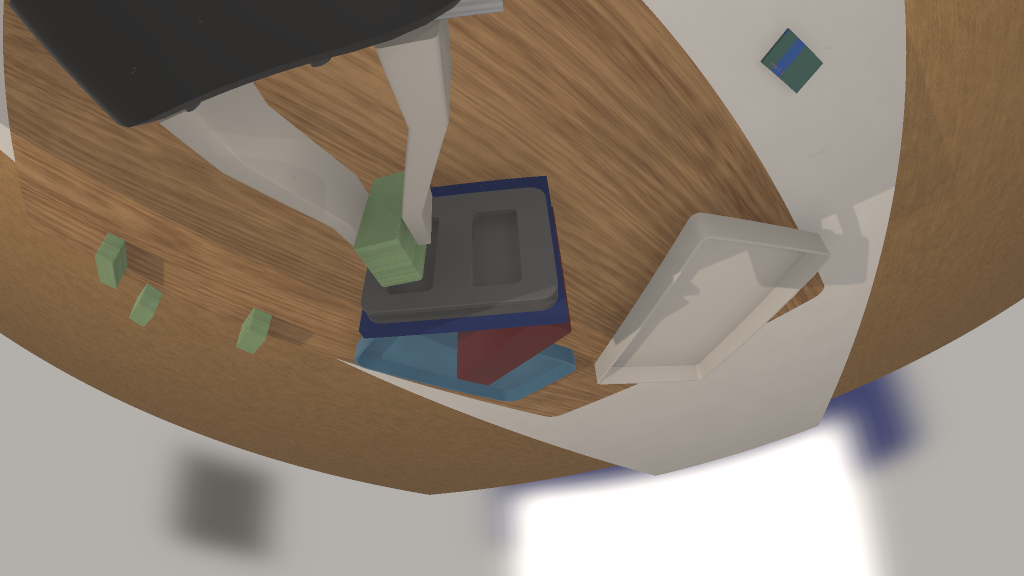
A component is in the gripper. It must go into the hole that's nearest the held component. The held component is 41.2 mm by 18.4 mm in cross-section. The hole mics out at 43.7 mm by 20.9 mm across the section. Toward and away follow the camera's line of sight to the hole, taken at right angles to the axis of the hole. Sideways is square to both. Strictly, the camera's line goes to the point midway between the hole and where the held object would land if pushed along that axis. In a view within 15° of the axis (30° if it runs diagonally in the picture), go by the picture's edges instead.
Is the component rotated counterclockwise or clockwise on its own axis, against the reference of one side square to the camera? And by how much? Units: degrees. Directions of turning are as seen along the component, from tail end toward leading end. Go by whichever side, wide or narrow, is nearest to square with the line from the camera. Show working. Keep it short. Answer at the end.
Across its leading end, its midline runs from (388, 249) to (427, 241)
Square to the camera, that would run from (389, 257) to (425, 234)
So it's rolled about 29° clockwise
=> clockwise, 29 degrees
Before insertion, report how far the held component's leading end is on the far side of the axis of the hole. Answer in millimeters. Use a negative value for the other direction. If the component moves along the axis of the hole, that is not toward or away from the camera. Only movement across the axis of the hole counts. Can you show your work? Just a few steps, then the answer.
Leading end at (407, 245), hole at (413, 253)
Gap along the axis ≈ 9.9 mm
Pushed straight in, it lands at (413, 260)
Its miss has a component of 6.5 px to the near side
Scale that way ≈ 1.61 px/mm
Offset = 6.5 / 1.61 = 4.0 mm
=> -4.0
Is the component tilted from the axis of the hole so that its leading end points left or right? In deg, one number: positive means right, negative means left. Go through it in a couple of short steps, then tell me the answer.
Leading end at (407, 245)
20 mm back along its center line: (387, 212)
If it were straight, that would be at (393, 212)
The difference has a component of 6.1 px left
At about 2.54 px/mm, that's 6.1 / 2.54 = 2.4 mm
Its tail end leans asin(2.4 / 20) = 7° that way, so its leading end points right
=> 7
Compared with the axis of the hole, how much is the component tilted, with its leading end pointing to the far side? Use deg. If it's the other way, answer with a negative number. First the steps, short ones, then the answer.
If it were straight, the component would be seen about 46° from end-on
It's seen about 50° from end-on
Its tail end leans 50 - 46 = 4° to the far side, so its leading end points to the near side
=> -4
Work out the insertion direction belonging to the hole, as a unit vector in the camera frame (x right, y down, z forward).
[0.07, 0.57, 0.82]
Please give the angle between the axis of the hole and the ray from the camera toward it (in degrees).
44 degrees
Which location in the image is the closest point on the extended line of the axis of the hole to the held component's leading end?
(408, 238)
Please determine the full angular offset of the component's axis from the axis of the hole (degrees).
8 degrees
